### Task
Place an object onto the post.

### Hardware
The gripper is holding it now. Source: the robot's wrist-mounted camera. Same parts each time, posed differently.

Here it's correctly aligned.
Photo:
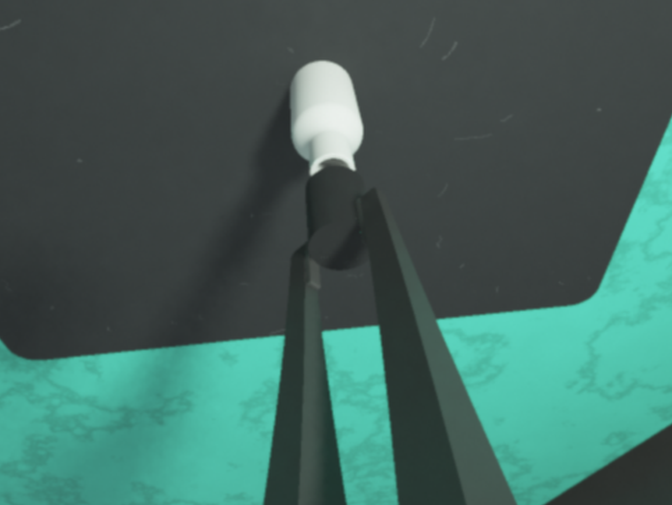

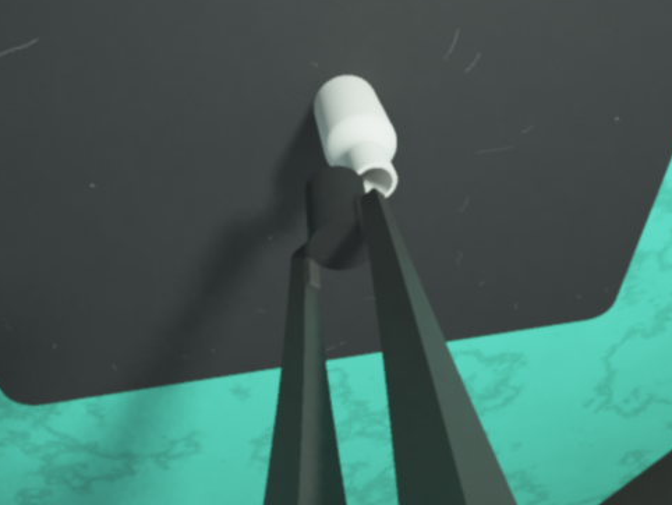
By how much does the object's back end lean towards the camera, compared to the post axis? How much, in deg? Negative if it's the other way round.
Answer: -3
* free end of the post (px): [374, 183]
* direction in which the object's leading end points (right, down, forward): [-0.07, -0.63, 0.77]
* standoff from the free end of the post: 1.0 mm
